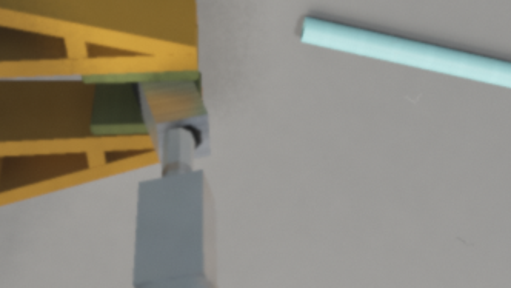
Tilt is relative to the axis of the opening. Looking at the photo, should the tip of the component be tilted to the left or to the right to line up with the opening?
To the left.
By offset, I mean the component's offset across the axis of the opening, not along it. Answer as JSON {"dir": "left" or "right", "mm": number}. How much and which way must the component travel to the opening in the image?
{"dir": "right", "mm": 0.8}
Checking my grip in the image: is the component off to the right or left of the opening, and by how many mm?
Left, 0.8 mm
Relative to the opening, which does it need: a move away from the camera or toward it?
away
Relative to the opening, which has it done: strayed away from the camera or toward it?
toward
